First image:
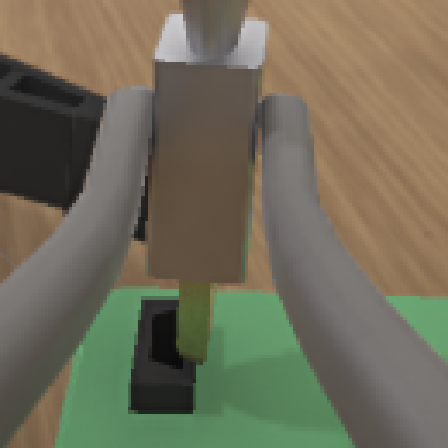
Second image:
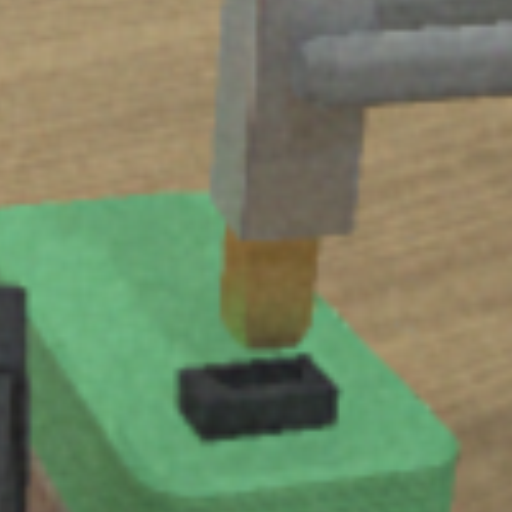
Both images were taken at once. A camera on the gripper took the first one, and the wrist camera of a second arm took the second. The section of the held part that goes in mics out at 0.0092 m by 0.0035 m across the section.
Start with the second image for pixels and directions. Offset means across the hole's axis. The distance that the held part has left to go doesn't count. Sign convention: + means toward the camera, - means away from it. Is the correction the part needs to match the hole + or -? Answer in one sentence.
The correction is +.
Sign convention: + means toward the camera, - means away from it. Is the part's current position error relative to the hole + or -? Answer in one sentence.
The error is -.
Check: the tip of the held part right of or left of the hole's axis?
right
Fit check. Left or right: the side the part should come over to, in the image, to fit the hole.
Left
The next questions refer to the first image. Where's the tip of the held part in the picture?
x=194, y=342
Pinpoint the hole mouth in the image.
x=167, y=336
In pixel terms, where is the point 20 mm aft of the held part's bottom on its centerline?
x=203, y=192
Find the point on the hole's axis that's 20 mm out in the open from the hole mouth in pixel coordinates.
x=175, y=189
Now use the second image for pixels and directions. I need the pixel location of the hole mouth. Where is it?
x=258, y=375
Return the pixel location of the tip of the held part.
x=270, y=344
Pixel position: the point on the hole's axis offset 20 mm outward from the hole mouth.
x=274, y=170
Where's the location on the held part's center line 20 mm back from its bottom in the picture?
x=286, y=141
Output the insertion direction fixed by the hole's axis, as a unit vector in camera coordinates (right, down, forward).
[-0.02, 0.89, 0.46]
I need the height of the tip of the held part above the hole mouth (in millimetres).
1.4
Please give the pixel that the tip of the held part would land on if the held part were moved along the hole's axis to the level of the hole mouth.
x=268, y=357
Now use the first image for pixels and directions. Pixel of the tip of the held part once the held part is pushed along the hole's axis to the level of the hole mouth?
x=194, y=352
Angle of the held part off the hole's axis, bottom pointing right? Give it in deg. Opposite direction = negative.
0
